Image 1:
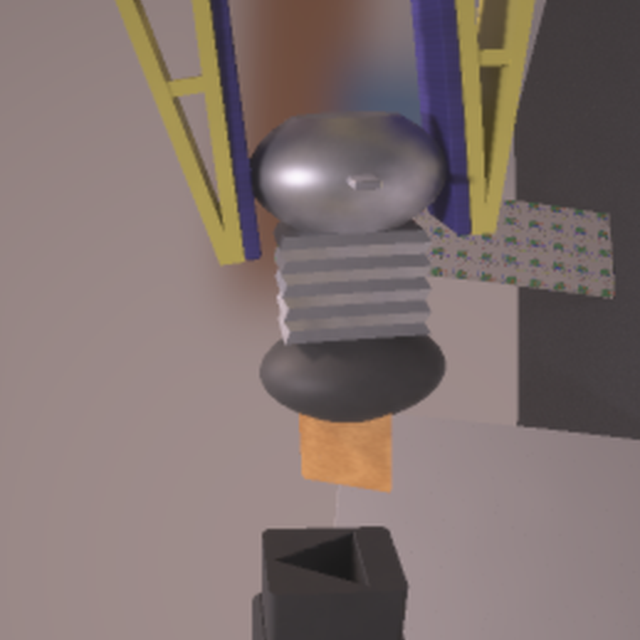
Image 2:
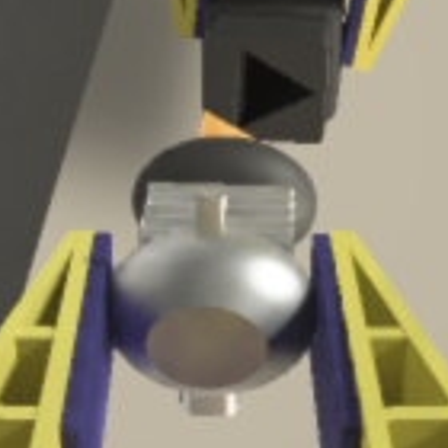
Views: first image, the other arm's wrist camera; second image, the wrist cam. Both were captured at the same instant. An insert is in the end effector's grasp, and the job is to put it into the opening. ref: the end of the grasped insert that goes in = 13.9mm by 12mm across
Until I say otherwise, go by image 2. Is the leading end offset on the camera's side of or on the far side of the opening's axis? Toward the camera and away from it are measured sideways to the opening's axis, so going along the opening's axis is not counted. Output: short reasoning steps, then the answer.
Image 2: leading end at [230, 151], opening at [263, 90]
Image 1: leading end at [356, 474], opening at [332, 558]
Let g be the gap along the axis, d the offset away from image 2's camera, and s the offset to the right in image 2
s ≈ -2.0 mm
In image 2 it looks 10.4 mm out along the axis: 0.38 g + 0.93 d + 0.01 s = 10.4
In image 1 it looks 12.7 mm out along the axis: 0.84 g + 0.54 d + 0.06 s = 12.7
Solving: g = 10.9 mm, d = 6.7 mm
=> far side

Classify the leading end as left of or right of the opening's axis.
left

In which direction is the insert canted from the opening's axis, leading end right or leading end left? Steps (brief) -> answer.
Leading end at [230, 151]
50 mm back along its center line: [207, 338]
If it were straight, that would be at [171, 329]
The difference has a component of 37.3 px right
At about 8.66 px/mm, that's 37.3 / 8.66 = 4.3 mm
Its tail end leans asin(4.3 / 50) = 5° that way, so its leading end points left
=> left
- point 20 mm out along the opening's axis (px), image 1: [339, 435]
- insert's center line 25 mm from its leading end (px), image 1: [351, 312]
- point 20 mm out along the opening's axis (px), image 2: [247, 141]
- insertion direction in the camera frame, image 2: [0.17, -0.39, 0.90]
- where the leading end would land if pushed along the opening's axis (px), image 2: [239, 124]
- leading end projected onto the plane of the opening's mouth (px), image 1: [351, 536]
